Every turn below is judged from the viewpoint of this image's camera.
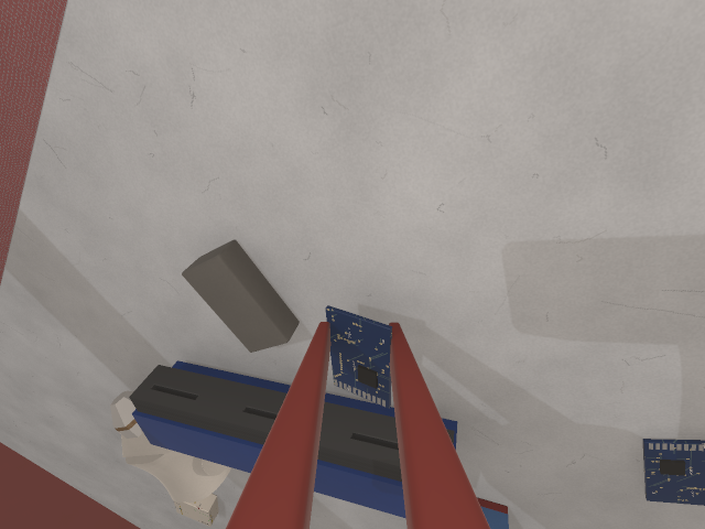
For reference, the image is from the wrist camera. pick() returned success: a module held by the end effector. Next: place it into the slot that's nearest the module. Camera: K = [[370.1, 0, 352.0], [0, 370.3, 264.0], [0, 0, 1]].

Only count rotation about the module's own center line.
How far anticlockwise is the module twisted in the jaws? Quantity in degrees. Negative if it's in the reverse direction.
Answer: -27
